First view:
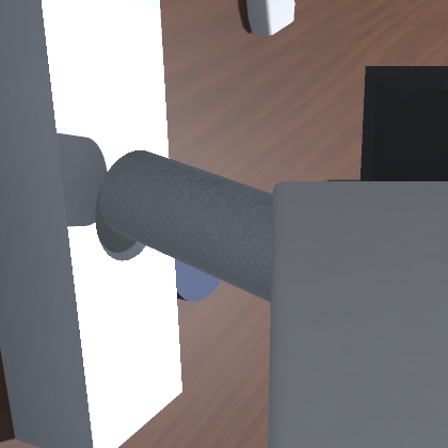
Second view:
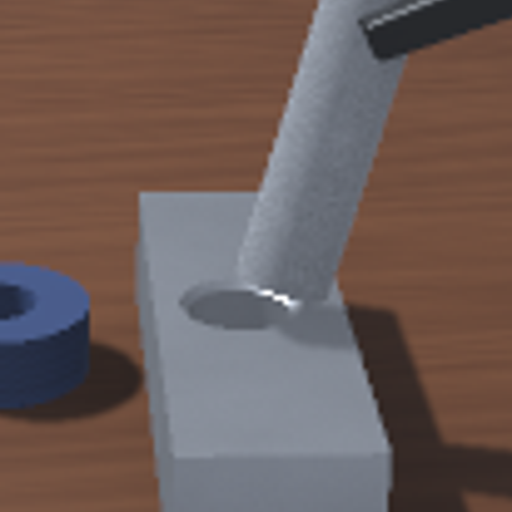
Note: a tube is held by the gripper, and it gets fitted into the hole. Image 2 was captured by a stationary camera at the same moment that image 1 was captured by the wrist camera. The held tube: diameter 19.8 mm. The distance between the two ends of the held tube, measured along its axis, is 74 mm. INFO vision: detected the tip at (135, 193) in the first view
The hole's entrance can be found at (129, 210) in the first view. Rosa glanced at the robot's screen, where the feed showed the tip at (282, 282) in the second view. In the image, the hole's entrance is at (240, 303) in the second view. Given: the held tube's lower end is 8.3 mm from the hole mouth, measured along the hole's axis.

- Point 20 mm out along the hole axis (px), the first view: (199, 221)
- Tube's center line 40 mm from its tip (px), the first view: (266, 245)
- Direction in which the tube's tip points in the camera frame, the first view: [-0.75, -0.32, 0.57]
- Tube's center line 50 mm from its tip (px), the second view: (354, 55)
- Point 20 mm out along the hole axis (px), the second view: (243, 216)
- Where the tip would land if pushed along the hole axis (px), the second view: (280, 318)
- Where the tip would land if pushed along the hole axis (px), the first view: (106, 188)
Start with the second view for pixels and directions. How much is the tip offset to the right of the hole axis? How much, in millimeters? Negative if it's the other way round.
+8.6
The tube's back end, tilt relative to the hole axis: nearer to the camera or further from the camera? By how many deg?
Further, 6°
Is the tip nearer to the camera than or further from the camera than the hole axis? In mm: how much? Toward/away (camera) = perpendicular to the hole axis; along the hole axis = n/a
Nearer, 6.4 mm
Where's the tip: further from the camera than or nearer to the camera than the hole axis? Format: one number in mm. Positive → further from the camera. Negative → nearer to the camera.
-6.4
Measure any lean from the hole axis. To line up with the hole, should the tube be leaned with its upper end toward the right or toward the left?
Its upper end should be leaned toward the left.
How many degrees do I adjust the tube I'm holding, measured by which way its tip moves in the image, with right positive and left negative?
14°
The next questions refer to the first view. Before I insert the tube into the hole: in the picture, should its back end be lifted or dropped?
Lifted
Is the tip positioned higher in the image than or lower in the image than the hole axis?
Higher
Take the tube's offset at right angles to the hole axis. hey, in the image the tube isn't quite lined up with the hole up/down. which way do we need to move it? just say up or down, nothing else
down
